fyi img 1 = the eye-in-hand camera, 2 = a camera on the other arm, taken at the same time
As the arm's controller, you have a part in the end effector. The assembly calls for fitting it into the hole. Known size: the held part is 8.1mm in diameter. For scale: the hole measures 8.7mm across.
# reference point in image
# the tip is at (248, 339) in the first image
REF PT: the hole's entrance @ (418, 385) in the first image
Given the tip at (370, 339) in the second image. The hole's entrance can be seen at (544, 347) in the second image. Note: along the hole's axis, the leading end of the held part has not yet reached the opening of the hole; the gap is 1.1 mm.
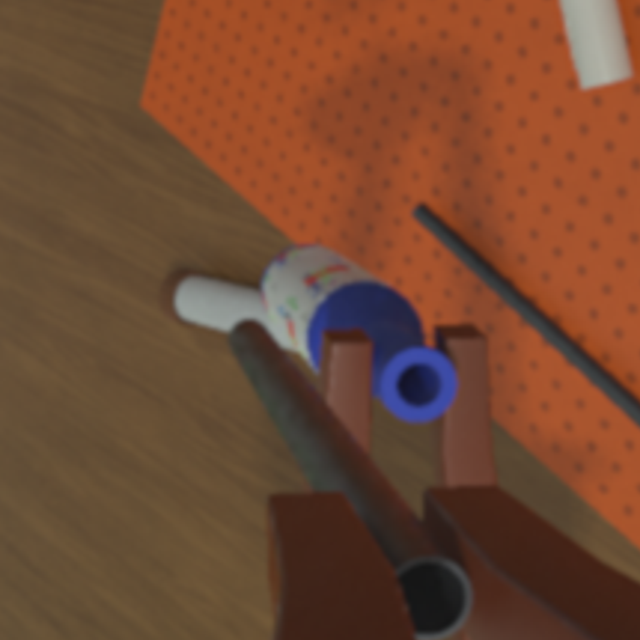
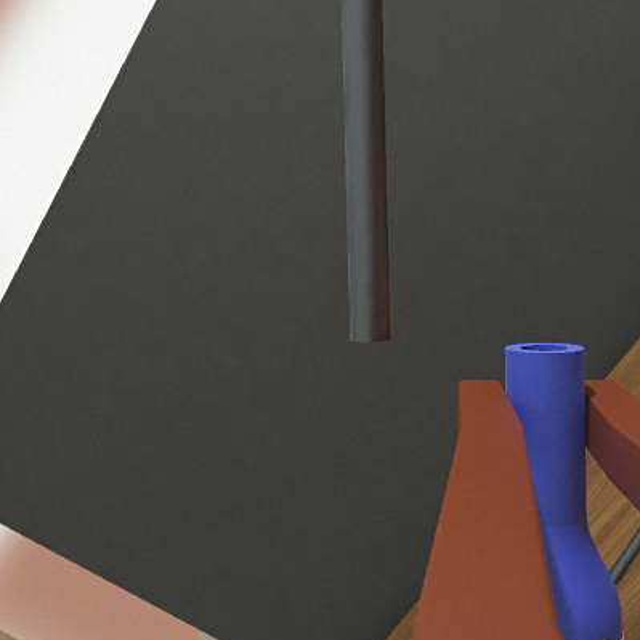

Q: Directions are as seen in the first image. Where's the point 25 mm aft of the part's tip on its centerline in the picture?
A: (266, 365)
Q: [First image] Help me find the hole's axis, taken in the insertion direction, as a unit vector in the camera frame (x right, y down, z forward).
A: [0.01, -0.13, 0.99]
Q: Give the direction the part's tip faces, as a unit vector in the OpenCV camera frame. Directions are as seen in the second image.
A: [0.02, 1.00, 0.03]
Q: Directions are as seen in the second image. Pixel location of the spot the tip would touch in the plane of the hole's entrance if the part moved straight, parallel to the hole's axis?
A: (370, 345)
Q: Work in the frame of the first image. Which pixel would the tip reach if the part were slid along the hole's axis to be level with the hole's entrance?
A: (248, 338)
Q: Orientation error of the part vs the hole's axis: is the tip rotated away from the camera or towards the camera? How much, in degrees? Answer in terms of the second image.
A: 0 degrees
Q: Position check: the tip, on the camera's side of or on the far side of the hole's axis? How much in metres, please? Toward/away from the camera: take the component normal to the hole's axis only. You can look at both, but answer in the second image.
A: 0.007 m to the far side
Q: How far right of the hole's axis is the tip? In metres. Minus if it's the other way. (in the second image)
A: -0.033
